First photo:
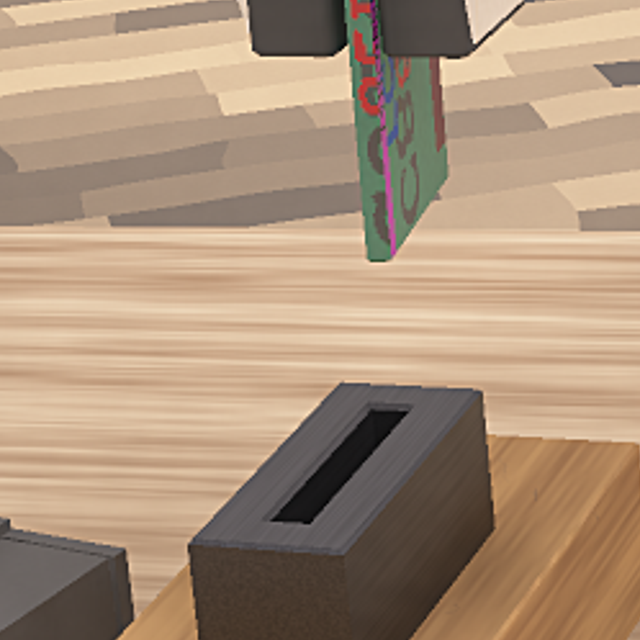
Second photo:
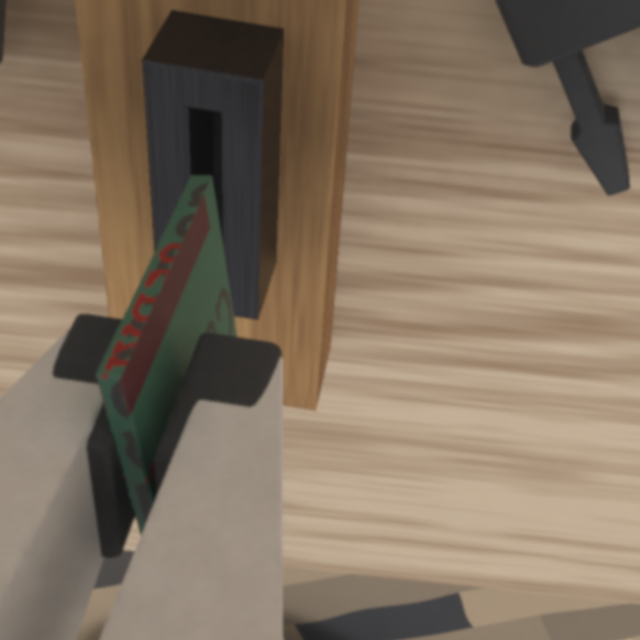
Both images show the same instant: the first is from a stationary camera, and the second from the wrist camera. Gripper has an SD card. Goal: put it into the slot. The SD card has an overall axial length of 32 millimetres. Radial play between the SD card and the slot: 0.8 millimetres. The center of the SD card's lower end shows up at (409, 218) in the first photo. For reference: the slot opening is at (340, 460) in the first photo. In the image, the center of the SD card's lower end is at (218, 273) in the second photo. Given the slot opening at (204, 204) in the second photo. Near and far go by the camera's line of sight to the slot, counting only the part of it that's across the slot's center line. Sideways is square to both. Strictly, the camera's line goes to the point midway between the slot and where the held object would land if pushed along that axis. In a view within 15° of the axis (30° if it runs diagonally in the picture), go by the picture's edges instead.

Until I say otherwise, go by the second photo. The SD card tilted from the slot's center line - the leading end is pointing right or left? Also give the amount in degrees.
right, 1 degree

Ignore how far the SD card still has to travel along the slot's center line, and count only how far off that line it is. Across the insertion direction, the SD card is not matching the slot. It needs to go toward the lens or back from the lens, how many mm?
Back from the lens, 7.3 mm.

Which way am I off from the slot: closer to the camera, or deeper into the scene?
Closer to the camera.

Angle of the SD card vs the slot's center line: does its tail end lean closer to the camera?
yes

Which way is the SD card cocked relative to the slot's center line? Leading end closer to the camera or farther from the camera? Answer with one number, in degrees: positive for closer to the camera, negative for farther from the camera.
-2

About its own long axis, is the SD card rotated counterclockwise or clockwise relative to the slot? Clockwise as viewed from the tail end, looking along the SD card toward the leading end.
counterclockwise

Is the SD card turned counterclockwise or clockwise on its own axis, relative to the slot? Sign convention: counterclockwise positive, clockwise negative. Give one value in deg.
8

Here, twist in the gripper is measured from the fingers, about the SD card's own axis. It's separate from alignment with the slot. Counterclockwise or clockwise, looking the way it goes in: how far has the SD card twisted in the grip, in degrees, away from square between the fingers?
counterclockwise, 8 degrees

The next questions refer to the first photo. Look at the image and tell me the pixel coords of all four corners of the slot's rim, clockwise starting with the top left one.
(371, 404), (409, 406), (306, 521), (266, 518)

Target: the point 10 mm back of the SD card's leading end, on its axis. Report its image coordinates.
(400, 106)

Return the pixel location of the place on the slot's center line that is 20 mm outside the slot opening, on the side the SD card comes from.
(317, 242)

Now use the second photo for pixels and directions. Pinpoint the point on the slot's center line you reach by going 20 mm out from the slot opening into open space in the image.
(163, 302)

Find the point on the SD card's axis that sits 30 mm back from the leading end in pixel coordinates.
(142, 466)

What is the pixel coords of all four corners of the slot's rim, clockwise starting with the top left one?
(187, 109), (217, 114), (220, 286), (193, 282)

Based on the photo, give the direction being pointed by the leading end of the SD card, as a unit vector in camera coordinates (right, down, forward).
[0.07, -0.68, 0.73]

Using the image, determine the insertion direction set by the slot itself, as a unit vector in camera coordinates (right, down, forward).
[0.07, -0.70, 0.71]

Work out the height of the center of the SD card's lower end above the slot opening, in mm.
20.3 mm

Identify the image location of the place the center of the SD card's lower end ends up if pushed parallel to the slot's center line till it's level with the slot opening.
(255, 173)

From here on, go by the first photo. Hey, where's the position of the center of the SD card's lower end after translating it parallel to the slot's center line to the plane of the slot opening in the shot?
(431, 439)

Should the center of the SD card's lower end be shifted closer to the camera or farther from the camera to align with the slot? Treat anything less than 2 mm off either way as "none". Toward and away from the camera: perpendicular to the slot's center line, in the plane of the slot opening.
closer

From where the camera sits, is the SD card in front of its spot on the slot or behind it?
behind
